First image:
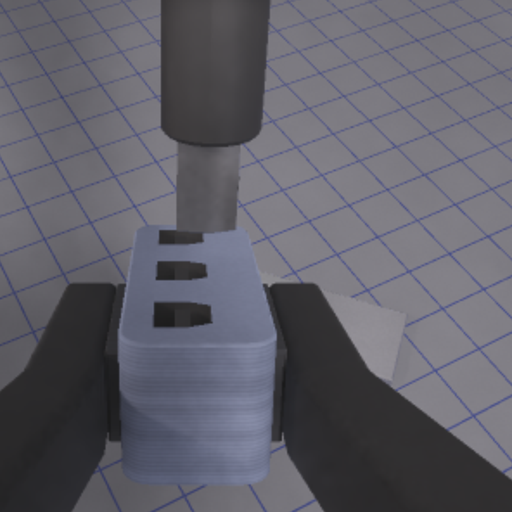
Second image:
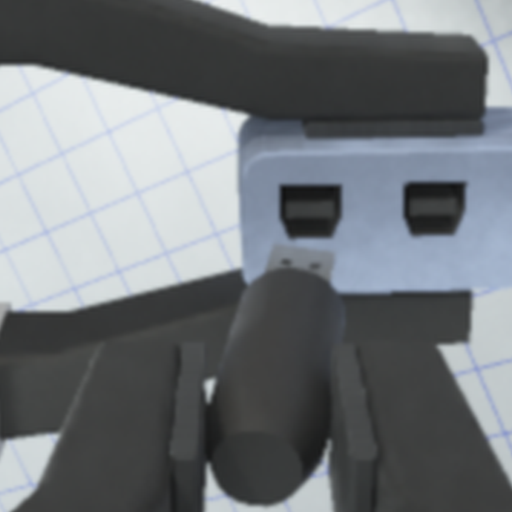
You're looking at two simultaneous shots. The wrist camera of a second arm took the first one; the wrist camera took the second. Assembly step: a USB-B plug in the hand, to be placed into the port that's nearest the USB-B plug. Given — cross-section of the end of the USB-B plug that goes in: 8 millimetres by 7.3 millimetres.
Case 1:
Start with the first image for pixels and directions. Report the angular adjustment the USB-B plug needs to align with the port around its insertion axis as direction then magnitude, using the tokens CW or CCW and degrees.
CCW 5.9
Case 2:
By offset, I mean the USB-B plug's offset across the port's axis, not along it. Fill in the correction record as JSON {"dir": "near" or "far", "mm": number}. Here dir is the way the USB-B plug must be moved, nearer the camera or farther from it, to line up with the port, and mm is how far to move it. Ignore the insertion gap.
{"dir": "far", "mm": 2.2}
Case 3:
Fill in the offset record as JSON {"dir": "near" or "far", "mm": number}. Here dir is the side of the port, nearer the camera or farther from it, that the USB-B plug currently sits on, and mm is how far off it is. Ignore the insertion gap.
{"dir": "near", "mm": 2.2}
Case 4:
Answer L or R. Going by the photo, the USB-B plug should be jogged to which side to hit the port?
L
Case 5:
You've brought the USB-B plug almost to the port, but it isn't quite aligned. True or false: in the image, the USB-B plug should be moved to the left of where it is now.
True
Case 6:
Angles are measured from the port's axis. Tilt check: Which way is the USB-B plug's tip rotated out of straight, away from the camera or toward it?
The tip is rotated 9.2° away from the camera.
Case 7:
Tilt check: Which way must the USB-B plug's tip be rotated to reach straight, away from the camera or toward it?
The tip must be rotated 9.2° toward the camera.
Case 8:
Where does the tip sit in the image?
(207, 219)
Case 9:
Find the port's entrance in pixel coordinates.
(182, 314)
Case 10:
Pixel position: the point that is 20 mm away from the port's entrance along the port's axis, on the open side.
(182, 170)
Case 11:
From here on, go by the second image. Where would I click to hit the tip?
(301, 273)
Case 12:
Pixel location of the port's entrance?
(310, 211)
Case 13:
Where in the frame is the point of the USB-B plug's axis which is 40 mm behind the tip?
(265, 430)
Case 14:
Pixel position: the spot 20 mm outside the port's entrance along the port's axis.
(323, 267)
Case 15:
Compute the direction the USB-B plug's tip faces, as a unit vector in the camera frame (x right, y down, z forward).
[0.13, -0.42, 0.90]
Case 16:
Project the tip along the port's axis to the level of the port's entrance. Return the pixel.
(294, 234)
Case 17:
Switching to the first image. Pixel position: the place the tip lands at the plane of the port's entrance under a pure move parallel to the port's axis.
(206, 320)
